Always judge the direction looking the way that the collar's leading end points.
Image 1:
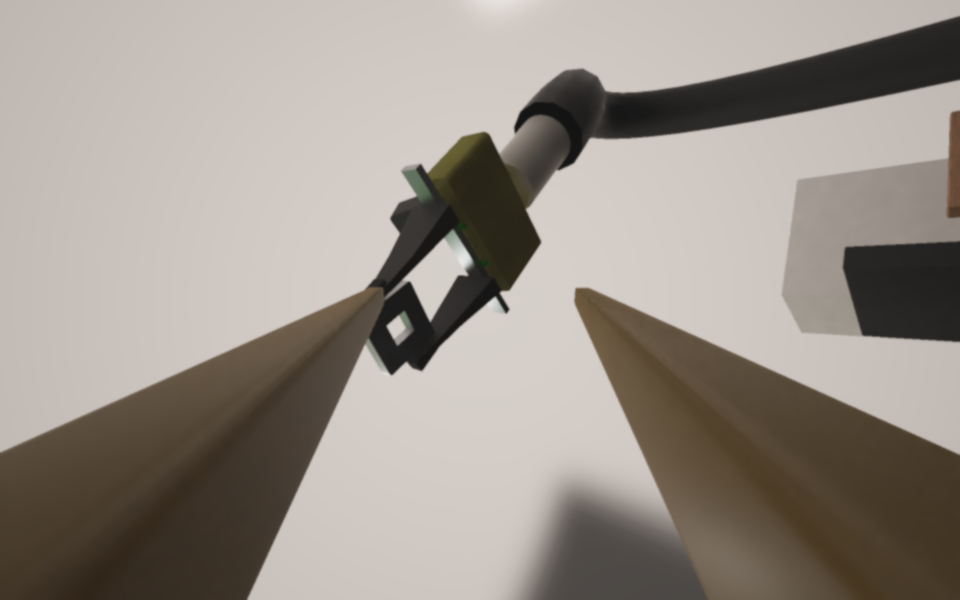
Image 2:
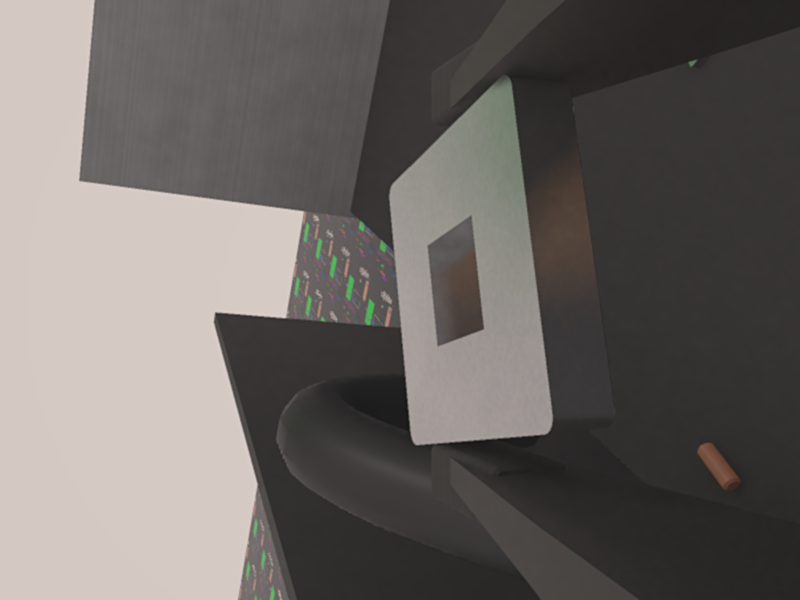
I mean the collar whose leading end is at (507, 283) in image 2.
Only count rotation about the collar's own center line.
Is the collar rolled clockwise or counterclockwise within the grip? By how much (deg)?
12° counterclockwise

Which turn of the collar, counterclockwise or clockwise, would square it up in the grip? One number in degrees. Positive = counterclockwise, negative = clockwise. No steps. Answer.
-12

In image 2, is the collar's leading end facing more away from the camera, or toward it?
Away

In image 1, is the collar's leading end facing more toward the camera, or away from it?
Toward
